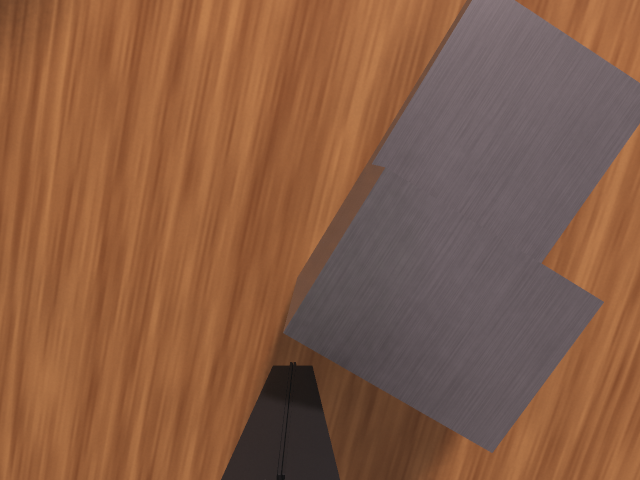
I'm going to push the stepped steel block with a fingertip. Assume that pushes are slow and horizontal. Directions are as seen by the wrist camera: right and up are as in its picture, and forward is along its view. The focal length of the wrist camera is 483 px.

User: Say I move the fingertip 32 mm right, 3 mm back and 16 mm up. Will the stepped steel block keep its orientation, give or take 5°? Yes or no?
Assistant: No
